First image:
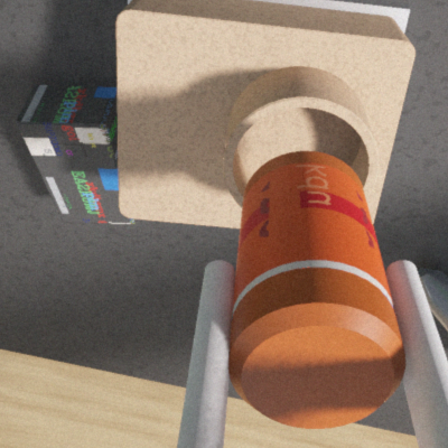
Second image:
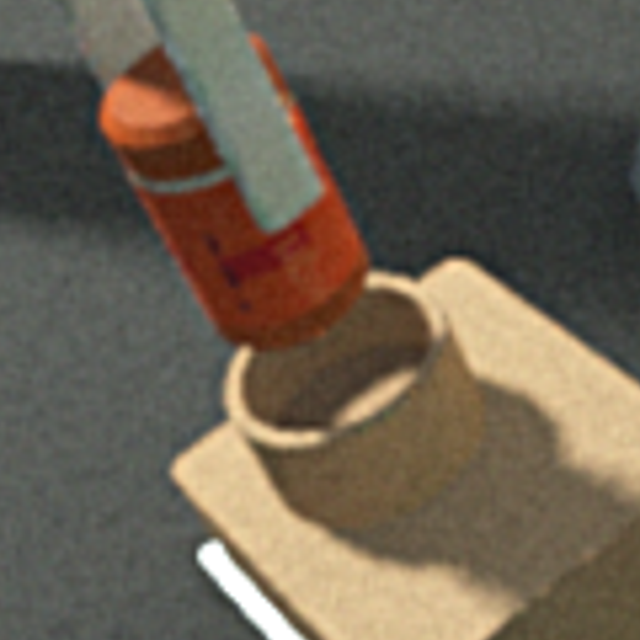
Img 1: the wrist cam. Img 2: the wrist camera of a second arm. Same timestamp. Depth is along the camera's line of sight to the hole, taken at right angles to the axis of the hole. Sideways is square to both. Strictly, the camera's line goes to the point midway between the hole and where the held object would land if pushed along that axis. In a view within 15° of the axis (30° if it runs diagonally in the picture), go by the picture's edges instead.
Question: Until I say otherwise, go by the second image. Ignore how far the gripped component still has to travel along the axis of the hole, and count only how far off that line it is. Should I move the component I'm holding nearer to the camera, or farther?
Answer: I should move it farther.
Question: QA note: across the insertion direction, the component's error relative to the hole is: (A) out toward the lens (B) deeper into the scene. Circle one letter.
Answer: A
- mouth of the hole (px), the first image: (300, 168)
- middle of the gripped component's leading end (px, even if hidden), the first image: (303, 197)
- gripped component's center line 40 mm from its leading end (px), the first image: (315, 355)
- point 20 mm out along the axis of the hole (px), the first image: (305, 221)
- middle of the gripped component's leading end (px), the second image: (295, 299)
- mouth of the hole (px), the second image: (334, 356)
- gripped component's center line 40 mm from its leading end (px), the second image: (191, 98)
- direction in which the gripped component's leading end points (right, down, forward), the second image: [0.31, 0.75, 0.59]
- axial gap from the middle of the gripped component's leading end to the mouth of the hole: 13.9 mm
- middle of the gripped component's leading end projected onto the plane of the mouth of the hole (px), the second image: (328, 362)
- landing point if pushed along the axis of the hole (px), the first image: (300, 163)
